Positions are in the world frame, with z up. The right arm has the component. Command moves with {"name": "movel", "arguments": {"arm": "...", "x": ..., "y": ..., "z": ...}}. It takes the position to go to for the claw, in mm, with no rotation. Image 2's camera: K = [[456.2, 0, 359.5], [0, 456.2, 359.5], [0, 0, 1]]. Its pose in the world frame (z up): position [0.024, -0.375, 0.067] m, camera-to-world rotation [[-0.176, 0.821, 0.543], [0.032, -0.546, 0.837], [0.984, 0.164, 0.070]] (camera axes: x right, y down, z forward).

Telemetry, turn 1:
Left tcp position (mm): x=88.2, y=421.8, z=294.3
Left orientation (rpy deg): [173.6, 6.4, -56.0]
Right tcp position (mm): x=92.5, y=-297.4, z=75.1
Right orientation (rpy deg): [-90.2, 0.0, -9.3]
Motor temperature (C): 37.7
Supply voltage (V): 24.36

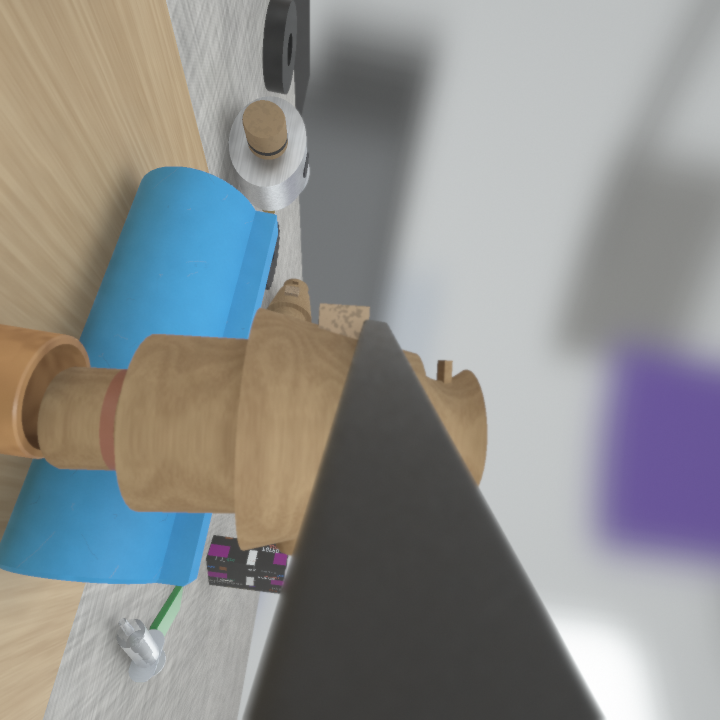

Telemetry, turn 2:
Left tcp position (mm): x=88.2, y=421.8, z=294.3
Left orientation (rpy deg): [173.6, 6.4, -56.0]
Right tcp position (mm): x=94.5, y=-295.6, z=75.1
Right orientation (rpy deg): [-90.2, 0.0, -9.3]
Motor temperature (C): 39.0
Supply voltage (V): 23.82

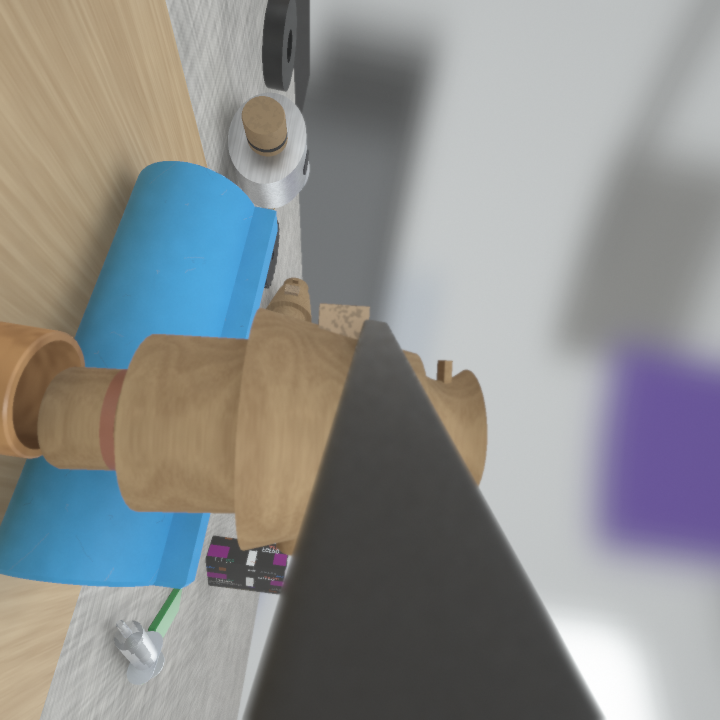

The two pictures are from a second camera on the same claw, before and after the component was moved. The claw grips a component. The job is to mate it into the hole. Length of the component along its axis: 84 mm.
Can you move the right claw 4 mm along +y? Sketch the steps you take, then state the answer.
Now at x=94.5, y=-295.6, z=75.1
Move by x=0.0, y=4.0, z=0.0
x: 94.5 + 0.0 = 94.5
y: -295.6 + 4.0 = -291.6
z: 75.1 + 0.0 = 75.1
Final answer: {"name": "movel", "arguments": {"arm": "right", "x": 94.5, "y": -291.6, "z": 75.1}}
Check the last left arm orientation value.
[173.6, 6.4, -56.0]
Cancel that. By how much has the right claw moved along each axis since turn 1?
x=2.0, y=1.8, z=0.0
